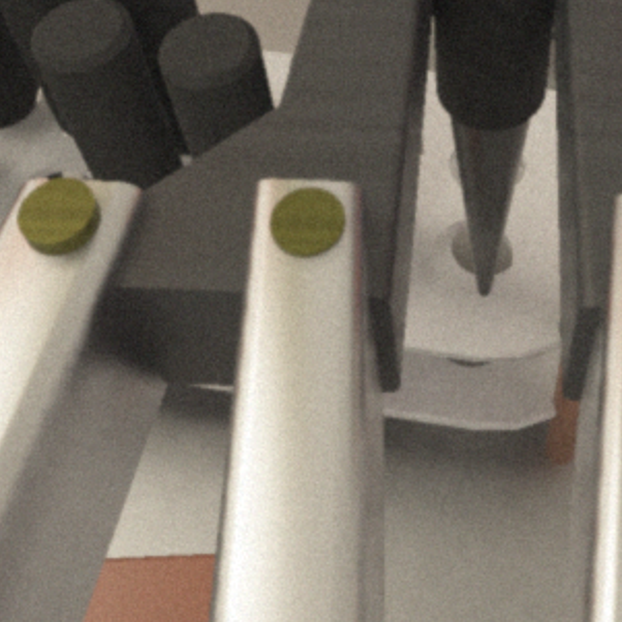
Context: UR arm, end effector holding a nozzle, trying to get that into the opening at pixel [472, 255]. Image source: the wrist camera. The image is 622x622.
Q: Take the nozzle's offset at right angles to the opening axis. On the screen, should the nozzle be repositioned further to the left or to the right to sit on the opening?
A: It should be repositioned further to the left.
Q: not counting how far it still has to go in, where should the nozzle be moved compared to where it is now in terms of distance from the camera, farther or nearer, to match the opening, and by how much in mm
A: farther, 5 mm
